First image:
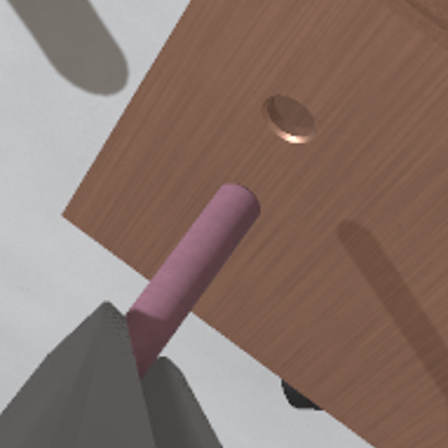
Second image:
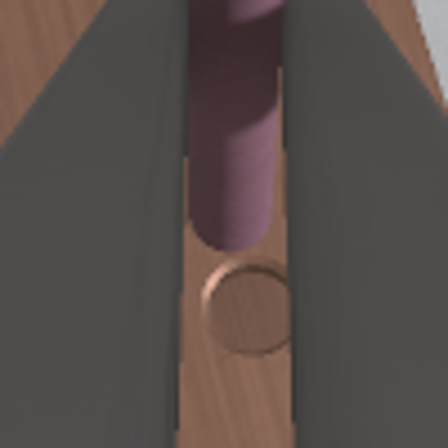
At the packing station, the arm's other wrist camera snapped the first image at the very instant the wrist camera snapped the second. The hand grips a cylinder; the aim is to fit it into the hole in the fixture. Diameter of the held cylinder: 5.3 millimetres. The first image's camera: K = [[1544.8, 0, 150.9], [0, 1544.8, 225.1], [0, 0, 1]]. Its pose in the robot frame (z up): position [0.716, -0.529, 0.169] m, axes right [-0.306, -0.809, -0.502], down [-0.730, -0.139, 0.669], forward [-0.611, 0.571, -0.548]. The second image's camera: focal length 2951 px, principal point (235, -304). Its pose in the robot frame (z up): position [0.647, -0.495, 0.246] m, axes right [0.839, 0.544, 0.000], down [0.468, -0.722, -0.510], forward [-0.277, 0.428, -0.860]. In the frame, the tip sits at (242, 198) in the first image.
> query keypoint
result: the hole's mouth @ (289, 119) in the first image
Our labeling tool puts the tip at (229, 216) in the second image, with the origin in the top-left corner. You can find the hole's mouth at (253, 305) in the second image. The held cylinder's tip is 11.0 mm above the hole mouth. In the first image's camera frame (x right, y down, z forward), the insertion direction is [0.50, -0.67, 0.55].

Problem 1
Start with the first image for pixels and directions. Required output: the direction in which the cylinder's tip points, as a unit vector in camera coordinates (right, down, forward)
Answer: [0.51, -0.66, 0.55]
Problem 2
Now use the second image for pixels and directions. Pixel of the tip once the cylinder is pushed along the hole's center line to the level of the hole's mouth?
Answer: (230, 274)
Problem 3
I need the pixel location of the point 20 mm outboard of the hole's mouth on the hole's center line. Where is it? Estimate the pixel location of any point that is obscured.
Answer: (254, 195)
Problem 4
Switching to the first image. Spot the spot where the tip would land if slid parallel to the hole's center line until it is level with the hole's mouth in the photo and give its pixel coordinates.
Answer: (287, 135)
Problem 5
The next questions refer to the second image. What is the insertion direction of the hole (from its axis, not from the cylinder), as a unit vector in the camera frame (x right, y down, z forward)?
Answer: [0.00, 0.51, 0.86]
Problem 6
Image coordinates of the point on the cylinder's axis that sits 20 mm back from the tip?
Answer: (233, 92)
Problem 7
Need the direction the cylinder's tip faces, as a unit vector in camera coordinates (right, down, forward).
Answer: [-0.01, 0.51, 0.86]
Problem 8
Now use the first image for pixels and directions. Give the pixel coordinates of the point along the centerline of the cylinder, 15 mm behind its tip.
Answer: (174, 291)
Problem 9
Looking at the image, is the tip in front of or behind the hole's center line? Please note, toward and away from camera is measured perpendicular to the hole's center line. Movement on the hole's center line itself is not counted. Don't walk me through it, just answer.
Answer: behind
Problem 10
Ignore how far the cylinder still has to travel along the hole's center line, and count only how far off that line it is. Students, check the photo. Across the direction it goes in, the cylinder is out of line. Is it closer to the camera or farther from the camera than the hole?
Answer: Farther
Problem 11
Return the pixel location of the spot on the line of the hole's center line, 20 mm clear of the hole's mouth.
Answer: (203, 238)
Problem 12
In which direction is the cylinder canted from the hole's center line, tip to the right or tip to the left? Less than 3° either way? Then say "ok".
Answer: ok
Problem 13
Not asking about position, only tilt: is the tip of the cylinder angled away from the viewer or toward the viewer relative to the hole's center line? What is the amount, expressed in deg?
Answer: 0°
